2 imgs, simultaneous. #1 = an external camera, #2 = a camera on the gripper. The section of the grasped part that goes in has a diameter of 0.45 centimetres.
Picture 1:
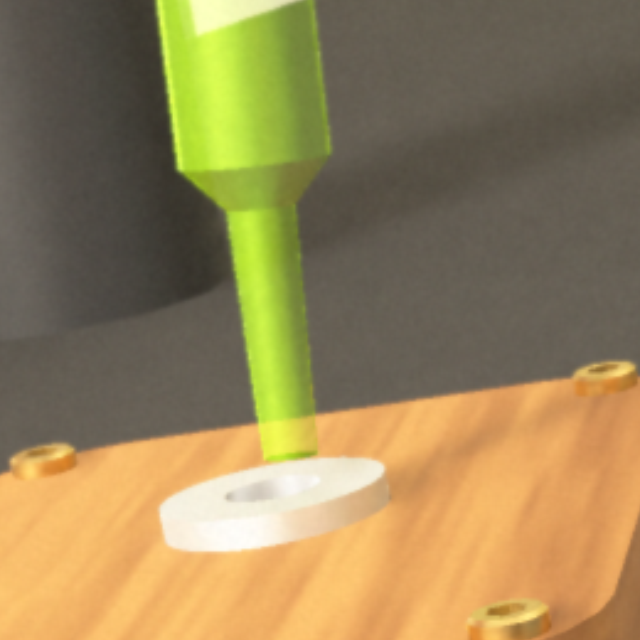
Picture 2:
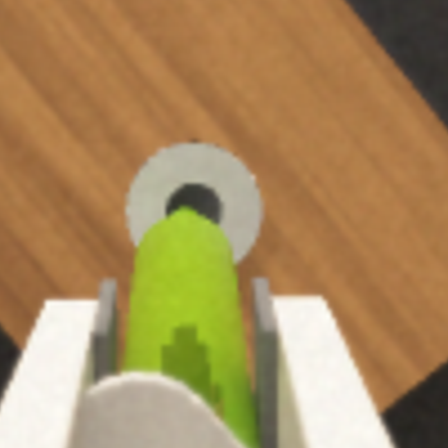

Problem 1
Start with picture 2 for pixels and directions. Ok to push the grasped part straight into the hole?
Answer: Not yet. Swing the grasped part's rear end 6° toward the top of the picture, pivoting on its tip. Shift the grasped part 0.0011 m to the right and 0.0012 m toward the top of the picture. Then push it straight in.
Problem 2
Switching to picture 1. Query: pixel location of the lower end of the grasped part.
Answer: (291, 456)
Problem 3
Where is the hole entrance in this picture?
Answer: (272, 488)
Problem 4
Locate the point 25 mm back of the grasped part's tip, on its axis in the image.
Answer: (244, 75)
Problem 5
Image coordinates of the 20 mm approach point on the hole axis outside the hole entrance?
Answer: (212, 191)
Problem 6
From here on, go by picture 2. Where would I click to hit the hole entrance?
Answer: (193, 211)
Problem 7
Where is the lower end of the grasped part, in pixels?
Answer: (184, 224)
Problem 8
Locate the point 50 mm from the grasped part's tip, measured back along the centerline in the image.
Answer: (185, 341)
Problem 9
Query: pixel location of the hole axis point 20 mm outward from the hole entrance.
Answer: (194, 229)
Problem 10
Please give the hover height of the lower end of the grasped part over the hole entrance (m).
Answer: 0.0019 m
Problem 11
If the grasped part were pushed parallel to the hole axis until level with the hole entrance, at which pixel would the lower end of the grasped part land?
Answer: (184, 222)
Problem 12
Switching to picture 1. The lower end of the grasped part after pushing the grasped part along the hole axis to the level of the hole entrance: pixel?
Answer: (296, 484)
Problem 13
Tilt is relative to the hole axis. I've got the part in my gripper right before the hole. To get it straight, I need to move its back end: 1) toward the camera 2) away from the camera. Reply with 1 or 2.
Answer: 1
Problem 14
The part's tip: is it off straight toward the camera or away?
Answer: Toward, by 4°.
